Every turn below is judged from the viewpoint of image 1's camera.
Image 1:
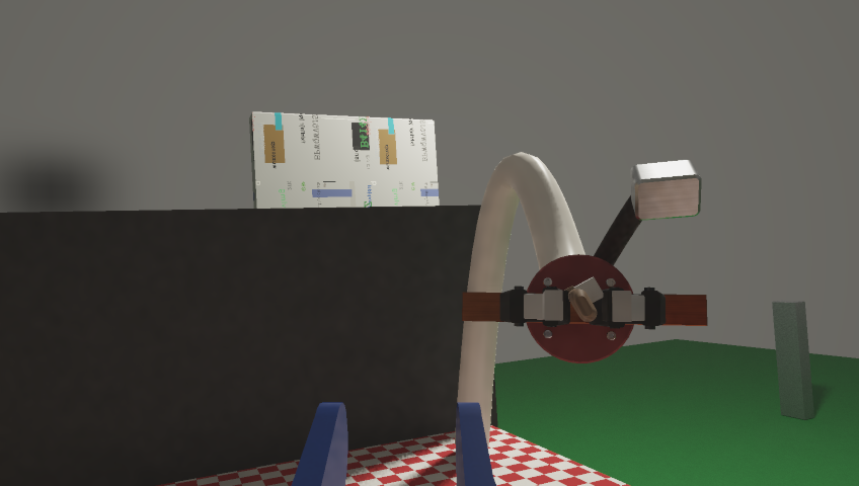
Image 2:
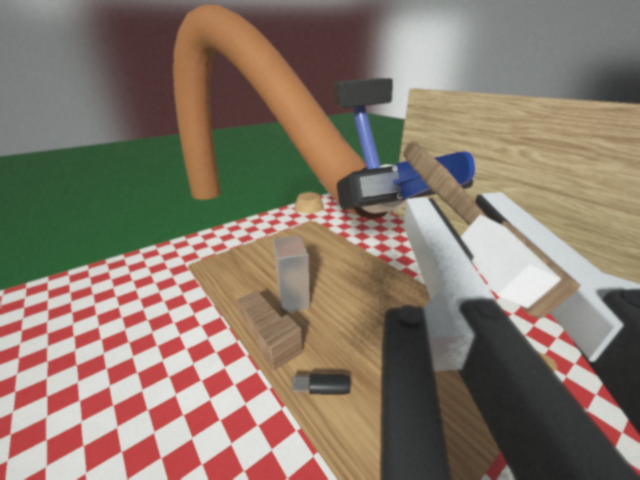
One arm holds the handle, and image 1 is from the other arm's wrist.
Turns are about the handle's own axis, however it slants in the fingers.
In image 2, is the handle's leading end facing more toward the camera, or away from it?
Away
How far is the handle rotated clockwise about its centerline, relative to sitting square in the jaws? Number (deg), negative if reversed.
-30
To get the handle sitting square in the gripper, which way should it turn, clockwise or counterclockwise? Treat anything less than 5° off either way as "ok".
Clockwise
